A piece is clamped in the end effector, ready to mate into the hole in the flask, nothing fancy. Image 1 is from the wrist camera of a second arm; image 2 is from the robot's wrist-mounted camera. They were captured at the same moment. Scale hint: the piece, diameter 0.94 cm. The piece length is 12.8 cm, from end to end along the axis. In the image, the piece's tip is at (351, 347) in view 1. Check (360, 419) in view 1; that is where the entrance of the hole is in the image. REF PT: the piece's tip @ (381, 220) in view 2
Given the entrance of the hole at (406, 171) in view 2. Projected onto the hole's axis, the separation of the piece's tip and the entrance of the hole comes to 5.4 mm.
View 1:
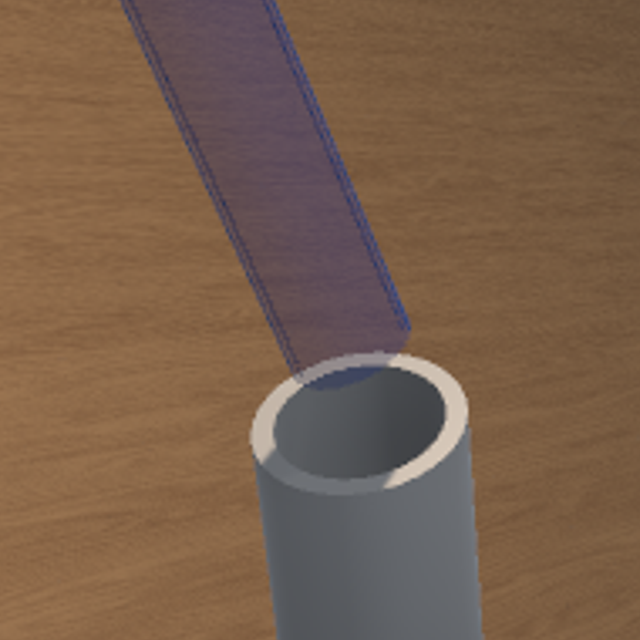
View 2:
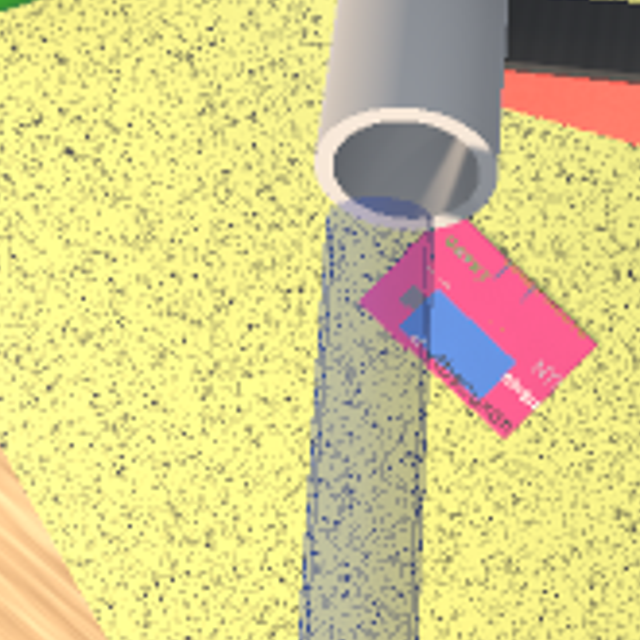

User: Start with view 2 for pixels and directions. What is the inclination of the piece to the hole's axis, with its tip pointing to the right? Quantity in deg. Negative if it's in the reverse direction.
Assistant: -3
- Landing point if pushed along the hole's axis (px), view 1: (356, 403)

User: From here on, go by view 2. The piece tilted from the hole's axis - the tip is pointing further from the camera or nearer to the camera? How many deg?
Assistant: Nearer, 15°

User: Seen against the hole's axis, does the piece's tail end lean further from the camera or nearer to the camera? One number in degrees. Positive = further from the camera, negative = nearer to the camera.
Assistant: +15
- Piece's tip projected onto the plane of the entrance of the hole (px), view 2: (386, 175)

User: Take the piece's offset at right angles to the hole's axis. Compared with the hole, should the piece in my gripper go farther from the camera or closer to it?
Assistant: It should go closer to the camera.

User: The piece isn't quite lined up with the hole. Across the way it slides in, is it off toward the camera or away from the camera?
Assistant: away
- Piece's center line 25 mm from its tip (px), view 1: (228, 68)
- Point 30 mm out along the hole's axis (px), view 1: (326, 72)
